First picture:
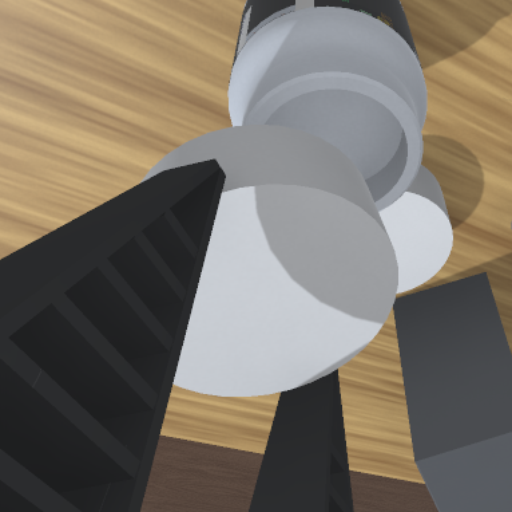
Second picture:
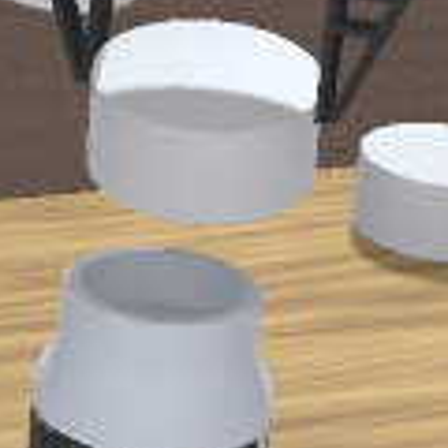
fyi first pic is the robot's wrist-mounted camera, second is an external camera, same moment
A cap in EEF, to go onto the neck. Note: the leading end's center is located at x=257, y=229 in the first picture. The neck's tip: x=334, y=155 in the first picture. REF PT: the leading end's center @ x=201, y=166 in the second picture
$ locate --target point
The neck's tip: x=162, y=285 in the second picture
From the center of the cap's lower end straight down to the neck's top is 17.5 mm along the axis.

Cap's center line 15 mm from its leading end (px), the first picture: x=265, y=284
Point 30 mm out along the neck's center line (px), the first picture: x=340, y=258
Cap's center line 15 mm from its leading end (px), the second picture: x=206, y=92
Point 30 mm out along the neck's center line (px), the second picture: x=178, y=124
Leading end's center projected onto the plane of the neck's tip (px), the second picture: x=191, y=258
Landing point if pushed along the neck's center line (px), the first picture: x=262, y=171
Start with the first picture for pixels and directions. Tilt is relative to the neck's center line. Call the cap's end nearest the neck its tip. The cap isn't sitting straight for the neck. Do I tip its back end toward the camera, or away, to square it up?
Away
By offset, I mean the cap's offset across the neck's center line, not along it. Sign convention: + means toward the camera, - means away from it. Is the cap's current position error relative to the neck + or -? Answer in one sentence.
The error is -.
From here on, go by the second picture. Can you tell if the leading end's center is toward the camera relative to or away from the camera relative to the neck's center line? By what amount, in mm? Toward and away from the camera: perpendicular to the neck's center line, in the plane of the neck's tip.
Away, 13.2 mm
